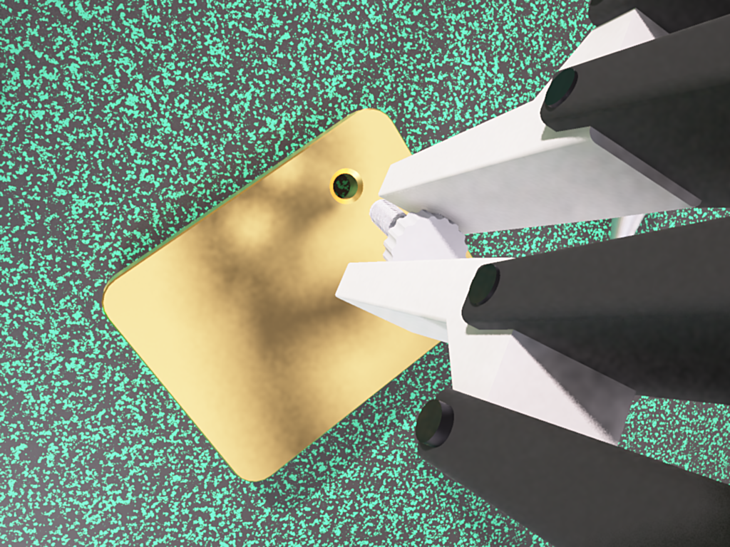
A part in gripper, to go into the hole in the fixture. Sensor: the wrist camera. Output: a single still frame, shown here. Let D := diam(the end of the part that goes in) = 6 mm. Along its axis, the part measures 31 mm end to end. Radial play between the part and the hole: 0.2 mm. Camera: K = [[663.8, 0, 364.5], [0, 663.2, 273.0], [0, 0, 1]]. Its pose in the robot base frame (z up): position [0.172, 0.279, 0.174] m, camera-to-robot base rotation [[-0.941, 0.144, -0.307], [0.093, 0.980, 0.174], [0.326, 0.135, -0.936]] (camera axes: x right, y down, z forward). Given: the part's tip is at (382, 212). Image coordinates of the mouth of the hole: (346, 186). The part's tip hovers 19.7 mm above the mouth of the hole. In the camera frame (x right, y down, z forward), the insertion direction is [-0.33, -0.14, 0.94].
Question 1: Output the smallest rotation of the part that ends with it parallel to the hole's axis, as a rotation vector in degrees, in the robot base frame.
[11, -6, 0]
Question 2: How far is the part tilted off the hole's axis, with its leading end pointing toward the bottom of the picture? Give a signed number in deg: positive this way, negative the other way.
-12
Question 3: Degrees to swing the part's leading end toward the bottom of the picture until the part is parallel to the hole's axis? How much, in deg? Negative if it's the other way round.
+12
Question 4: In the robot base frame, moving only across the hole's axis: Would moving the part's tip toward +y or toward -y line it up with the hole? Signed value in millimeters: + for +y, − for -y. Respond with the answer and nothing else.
-5.5
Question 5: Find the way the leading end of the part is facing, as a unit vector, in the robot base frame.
[-0.10, -0.19, -0.98]
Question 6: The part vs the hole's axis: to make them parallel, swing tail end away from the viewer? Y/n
yes
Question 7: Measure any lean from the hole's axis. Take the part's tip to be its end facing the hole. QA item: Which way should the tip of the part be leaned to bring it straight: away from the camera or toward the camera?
The tip should be leaned 3° toward the camera.
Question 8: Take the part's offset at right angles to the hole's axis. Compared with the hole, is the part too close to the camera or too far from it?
Too far
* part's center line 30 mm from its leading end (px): (428, 254)
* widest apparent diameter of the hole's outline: 27 px
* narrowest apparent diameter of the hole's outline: 25 px
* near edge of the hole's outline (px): (334, 185)
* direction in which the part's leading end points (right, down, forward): [-0.25, -0.33, 0.91]
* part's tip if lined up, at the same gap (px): (374, 187)
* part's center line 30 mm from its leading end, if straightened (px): (442, 220)
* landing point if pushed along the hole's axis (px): (354, 208)
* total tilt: 12°
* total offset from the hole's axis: 5.7 mm
